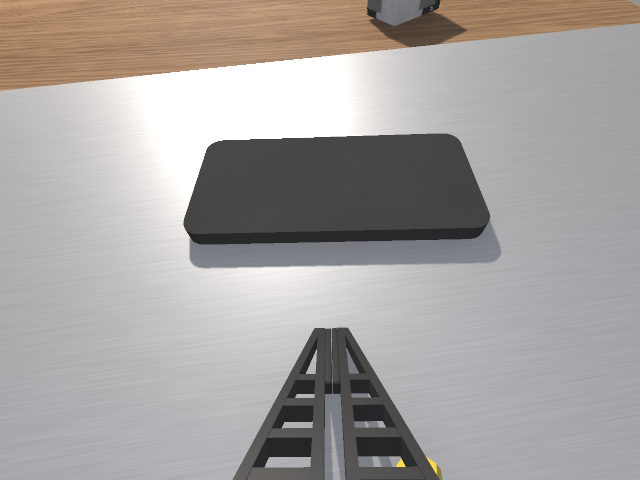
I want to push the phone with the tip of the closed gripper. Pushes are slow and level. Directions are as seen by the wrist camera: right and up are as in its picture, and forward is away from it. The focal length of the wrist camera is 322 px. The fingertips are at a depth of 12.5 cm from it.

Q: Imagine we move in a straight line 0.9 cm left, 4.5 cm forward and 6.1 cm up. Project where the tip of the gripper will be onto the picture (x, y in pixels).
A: (310, 191)

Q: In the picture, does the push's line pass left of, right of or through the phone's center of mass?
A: Left of it

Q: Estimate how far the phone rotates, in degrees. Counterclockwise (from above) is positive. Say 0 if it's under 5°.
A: -10
